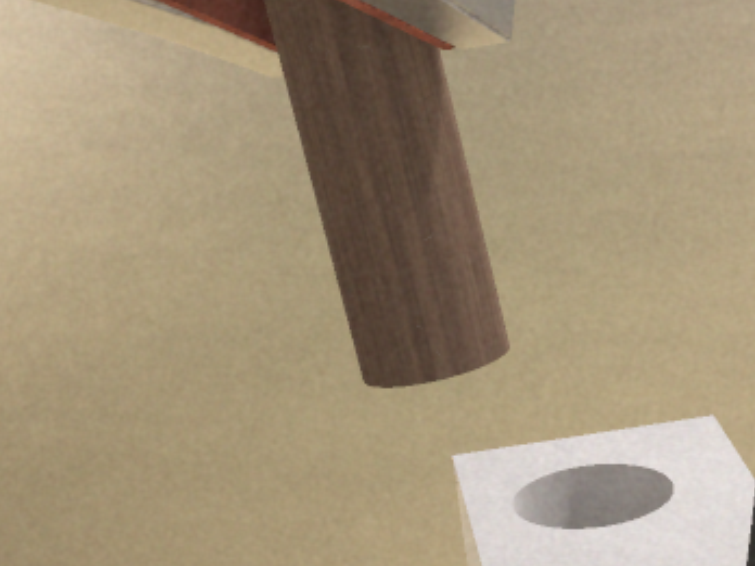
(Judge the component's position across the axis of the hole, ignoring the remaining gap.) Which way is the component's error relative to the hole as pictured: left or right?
Left

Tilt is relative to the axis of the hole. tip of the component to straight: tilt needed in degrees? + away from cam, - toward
+5°

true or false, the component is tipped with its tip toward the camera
true

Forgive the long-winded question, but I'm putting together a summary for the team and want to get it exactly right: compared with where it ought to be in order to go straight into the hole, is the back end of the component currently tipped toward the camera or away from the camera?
Away

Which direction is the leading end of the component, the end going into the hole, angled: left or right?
right

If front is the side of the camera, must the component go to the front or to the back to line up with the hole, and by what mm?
To the front, 4.6 mm.

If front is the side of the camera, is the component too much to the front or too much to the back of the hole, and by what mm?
Too much to the back, 4.6 mm.
